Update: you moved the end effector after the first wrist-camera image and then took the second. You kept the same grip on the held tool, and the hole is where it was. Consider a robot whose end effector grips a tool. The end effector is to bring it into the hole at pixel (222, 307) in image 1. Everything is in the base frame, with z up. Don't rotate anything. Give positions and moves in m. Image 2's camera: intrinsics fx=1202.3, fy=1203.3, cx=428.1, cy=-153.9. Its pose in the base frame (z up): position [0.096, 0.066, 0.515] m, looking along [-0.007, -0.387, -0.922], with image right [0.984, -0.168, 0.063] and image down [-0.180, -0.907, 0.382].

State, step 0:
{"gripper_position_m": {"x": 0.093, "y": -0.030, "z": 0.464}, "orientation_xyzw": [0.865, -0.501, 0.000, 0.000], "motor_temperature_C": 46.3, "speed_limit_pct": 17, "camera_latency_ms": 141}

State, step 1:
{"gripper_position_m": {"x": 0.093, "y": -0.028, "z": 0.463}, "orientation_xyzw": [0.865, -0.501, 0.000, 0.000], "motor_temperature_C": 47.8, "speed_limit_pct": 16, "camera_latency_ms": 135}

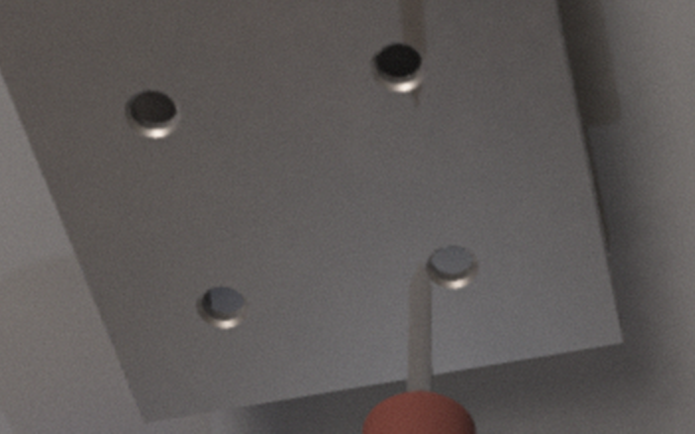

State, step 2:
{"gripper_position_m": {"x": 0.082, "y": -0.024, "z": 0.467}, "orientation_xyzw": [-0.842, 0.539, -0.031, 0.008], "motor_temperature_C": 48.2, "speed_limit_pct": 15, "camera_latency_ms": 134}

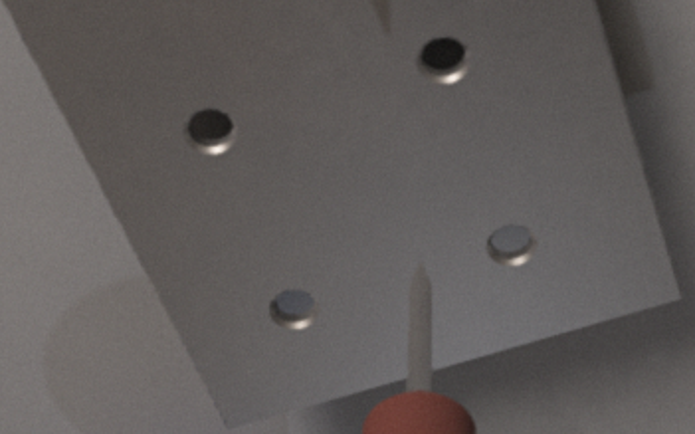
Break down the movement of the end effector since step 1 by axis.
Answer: {"x": -0.011, "y": 0.004, "z": 0.004}
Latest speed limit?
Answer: 15%
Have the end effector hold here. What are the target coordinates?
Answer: {"x": 0.082, "y": -0.024, "z": 0.467}
